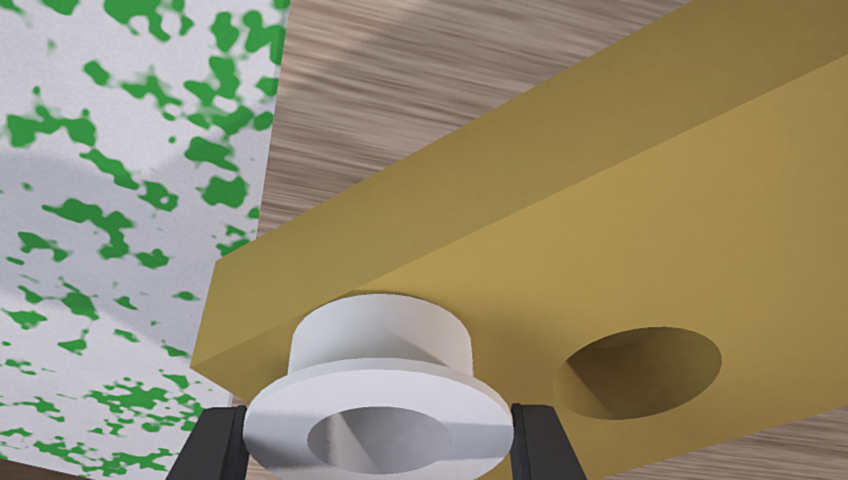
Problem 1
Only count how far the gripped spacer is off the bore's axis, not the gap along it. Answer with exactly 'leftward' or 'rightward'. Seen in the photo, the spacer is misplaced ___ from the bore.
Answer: leftward
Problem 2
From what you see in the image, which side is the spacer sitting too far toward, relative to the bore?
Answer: The left
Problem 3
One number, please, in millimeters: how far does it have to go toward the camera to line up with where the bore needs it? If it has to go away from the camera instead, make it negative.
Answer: -21.6 mm
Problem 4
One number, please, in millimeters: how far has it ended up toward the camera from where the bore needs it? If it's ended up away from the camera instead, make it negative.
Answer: +21.6 mm
